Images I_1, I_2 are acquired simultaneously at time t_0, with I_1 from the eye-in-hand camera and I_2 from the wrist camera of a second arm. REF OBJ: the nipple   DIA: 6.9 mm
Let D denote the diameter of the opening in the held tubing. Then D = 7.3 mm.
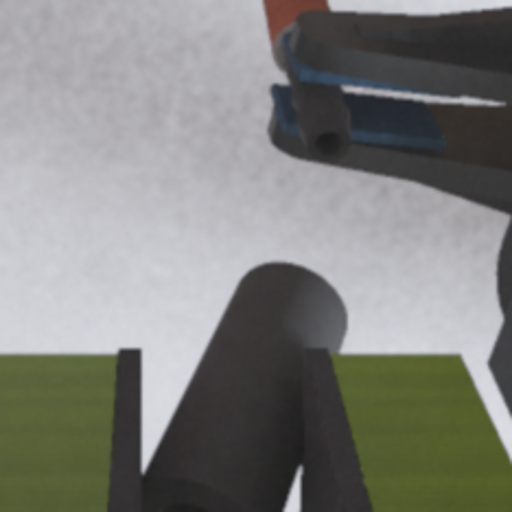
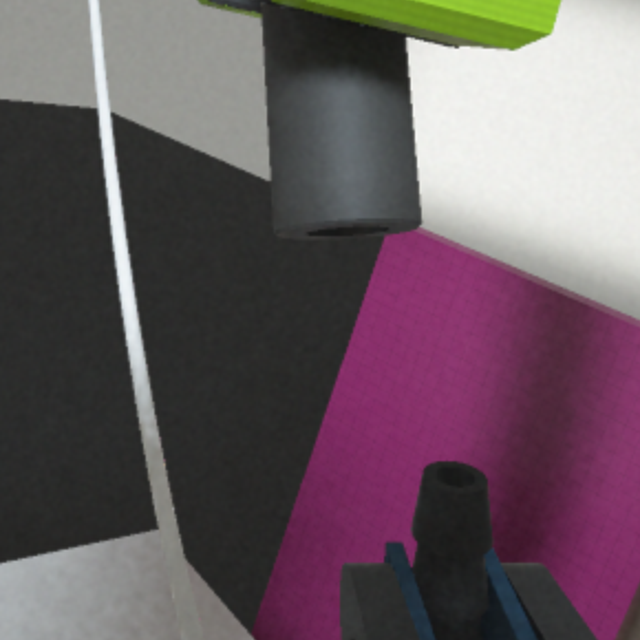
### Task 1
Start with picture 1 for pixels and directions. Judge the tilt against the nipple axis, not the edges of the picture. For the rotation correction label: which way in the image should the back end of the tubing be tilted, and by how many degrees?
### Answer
Right, 20°
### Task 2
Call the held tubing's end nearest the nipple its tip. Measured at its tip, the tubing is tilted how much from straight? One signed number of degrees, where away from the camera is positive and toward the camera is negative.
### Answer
+6°
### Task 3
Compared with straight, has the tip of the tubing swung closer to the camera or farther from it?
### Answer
farther
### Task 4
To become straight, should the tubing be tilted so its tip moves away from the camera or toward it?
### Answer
It should be tilted so its tip moves toward the camera.
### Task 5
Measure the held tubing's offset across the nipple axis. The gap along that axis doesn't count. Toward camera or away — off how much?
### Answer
6.7 mm away from the camera.
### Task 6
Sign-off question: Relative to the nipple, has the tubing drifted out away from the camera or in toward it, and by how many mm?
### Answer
Out away from the camera, 6.7 mm
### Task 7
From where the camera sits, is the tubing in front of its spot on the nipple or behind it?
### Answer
behind
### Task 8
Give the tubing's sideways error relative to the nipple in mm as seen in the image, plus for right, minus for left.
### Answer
-7.9 mm
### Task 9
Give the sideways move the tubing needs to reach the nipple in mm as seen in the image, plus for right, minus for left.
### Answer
+7.9 mm
